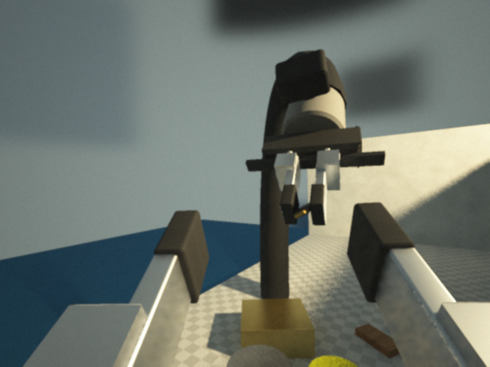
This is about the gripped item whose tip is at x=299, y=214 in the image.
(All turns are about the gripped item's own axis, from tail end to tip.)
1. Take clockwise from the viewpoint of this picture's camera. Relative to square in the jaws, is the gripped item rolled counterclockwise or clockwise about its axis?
Counterclockwise
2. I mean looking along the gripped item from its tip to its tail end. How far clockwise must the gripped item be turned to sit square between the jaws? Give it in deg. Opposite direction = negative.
27
